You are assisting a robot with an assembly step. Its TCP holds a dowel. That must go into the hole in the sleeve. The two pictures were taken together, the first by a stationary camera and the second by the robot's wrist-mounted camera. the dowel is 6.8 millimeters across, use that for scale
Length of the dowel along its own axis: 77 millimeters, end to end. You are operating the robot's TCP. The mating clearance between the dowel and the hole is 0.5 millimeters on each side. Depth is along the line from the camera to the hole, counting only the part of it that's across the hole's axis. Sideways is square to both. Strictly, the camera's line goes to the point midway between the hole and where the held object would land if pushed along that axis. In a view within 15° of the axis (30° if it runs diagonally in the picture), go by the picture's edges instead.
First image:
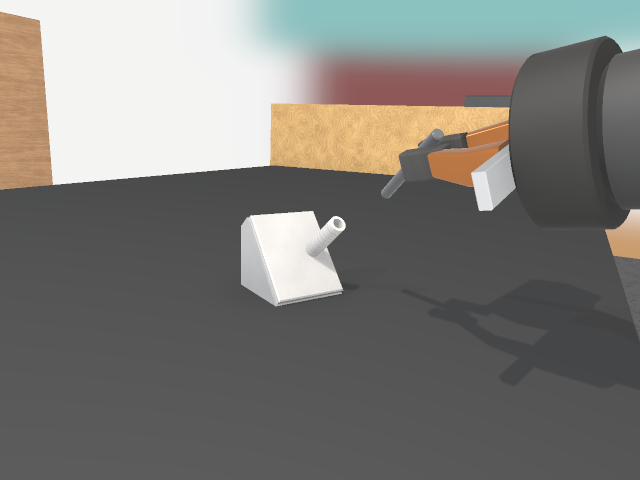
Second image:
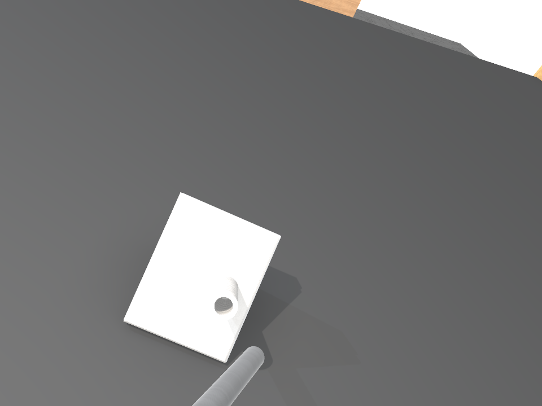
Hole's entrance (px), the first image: [338, 223]
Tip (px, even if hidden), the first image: [385, 194]
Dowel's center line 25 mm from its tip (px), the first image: [400, 177]
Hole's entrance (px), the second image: [223, 306]
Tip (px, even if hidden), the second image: [255, 355]
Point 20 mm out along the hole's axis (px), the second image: [221, 318]
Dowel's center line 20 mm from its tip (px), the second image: [234, 379]
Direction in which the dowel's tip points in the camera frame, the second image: [0.24, 0.02, 0.97]
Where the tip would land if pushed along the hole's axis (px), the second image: [251, 323]
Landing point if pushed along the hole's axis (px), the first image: [354, 224]
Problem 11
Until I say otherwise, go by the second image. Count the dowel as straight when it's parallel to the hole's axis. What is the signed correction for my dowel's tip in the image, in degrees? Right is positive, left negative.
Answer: -18°
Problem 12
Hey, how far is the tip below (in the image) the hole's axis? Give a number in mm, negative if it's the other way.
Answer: +7.2
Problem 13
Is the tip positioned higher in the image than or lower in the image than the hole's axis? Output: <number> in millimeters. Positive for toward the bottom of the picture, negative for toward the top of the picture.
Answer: +7.2
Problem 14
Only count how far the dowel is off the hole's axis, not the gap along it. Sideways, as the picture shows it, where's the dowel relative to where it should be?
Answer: Too far right
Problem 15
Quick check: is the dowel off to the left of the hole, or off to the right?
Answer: It's off to the right.
